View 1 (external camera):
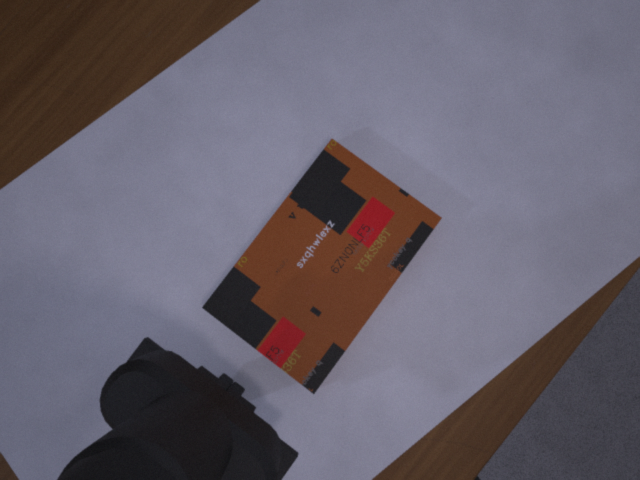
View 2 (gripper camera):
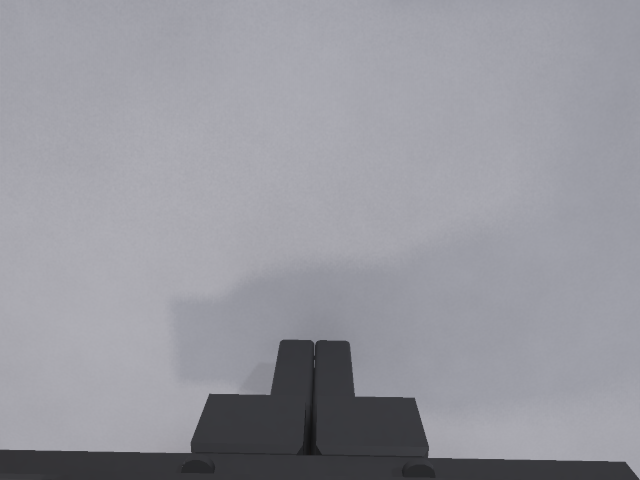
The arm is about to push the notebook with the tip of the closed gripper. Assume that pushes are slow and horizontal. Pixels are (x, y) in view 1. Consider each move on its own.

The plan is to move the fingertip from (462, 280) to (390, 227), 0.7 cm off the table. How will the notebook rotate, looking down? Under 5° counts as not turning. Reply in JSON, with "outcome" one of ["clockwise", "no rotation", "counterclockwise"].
{"outcome": "counterclockwise"}

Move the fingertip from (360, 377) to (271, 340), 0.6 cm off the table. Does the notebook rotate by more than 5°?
Yes

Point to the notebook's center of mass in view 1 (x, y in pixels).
(323, 262)

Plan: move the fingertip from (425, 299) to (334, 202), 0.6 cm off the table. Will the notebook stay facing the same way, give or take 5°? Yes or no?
No

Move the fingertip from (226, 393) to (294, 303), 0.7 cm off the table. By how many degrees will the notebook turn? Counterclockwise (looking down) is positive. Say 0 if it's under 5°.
0

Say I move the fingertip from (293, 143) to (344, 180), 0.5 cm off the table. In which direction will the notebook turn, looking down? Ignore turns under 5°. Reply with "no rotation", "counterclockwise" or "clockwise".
clockwise

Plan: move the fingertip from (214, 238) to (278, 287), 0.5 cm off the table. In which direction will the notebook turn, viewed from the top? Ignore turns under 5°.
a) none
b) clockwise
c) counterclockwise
c

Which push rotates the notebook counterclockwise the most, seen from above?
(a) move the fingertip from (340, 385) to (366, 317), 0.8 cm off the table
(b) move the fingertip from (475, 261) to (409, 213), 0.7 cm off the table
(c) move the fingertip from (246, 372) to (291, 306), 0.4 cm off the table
(b)

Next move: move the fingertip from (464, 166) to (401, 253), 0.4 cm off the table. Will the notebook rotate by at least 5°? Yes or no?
Yes

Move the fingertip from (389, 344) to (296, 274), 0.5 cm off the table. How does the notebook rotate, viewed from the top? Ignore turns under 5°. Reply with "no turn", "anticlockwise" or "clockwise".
clockwise
